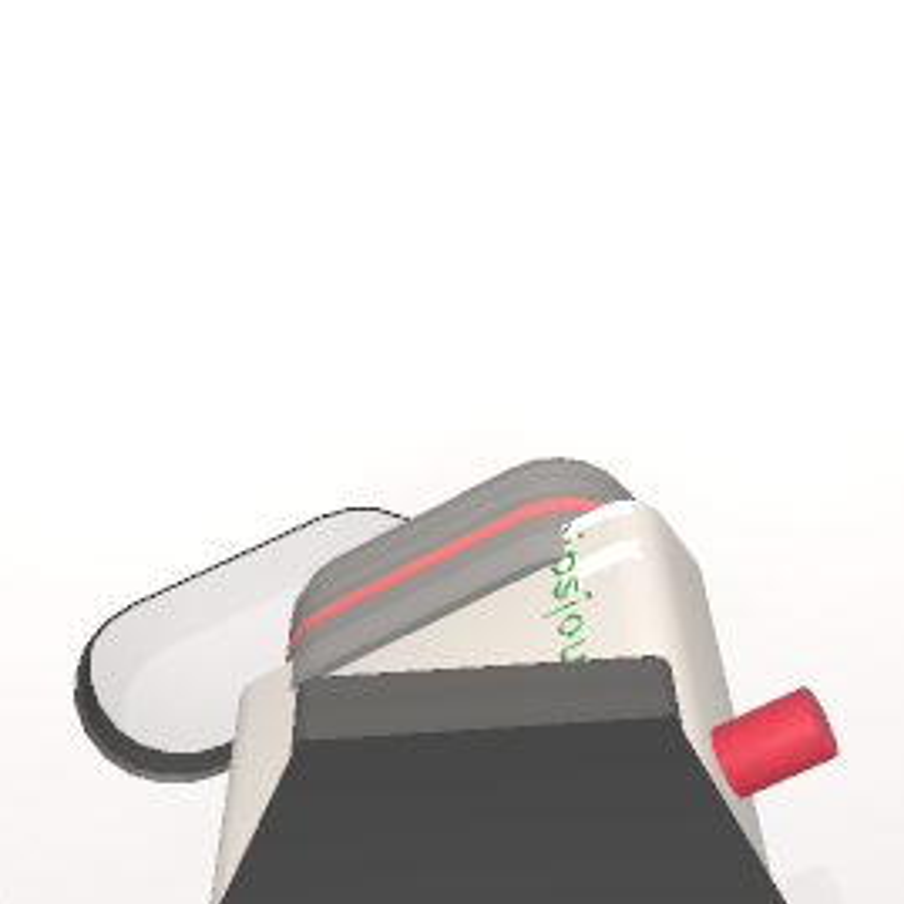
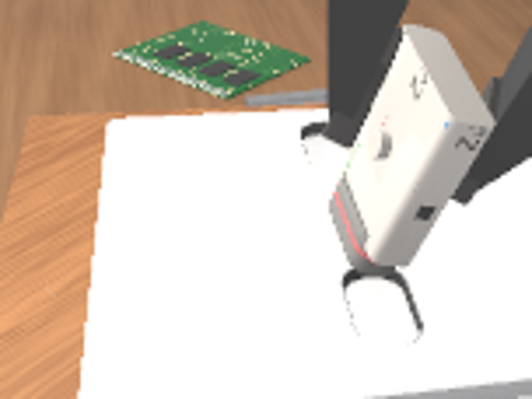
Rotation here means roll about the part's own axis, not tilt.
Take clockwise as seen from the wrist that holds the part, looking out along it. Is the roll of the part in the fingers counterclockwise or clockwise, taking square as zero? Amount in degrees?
30 degrees counterclockwise
